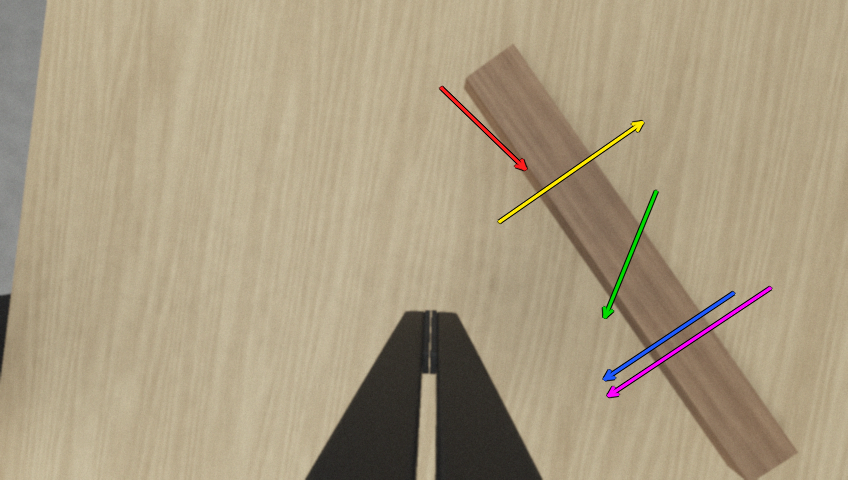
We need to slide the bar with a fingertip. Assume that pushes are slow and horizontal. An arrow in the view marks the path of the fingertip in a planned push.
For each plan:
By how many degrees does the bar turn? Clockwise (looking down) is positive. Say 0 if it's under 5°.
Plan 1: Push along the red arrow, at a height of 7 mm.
0
